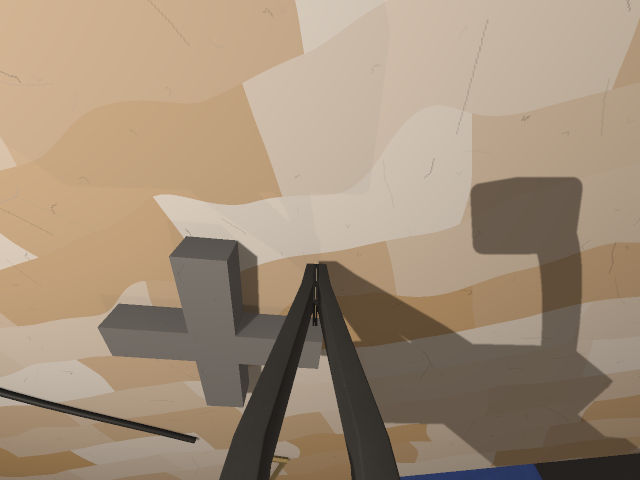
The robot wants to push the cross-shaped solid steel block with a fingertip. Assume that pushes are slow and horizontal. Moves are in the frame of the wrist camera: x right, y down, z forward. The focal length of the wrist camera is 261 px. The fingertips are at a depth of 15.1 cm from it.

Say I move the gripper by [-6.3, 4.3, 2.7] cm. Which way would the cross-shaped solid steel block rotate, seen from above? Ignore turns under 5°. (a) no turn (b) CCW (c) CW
a

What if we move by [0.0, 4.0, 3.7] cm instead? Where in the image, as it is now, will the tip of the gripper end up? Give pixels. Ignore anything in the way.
[316, 325]

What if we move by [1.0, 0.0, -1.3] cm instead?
[334, 280]
